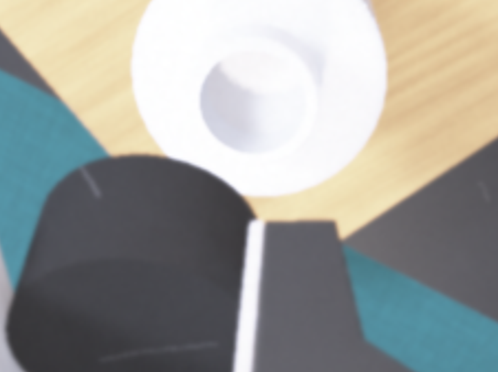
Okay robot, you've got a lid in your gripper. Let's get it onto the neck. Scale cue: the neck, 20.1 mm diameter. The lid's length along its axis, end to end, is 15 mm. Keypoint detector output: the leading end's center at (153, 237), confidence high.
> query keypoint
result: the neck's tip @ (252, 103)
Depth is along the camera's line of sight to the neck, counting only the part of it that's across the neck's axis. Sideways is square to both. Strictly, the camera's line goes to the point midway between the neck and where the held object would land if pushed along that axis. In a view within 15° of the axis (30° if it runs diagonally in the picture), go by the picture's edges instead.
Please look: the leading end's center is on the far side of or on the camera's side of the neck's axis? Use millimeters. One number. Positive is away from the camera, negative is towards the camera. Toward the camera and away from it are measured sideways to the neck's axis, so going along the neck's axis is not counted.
4.9
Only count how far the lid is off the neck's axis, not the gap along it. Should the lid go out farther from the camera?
No
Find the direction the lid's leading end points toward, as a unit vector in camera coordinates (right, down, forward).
[-0.03, -0.67, 0.75]
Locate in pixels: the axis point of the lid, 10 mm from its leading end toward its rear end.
(140, 308)
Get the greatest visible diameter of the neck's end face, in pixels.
128
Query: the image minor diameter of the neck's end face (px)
121
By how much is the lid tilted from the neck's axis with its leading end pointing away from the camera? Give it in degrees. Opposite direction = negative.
-17.7
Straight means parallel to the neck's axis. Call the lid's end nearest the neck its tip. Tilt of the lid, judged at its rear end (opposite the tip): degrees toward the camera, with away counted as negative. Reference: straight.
-17.7°
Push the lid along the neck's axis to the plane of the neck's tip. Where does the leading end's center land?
(205, 119)
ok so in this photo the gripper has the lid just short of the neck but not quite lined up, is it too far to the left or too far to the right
too far to the left
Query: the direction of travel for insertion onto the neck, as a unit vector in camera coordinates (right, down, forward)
[-0.01, -0.38, 0.93]
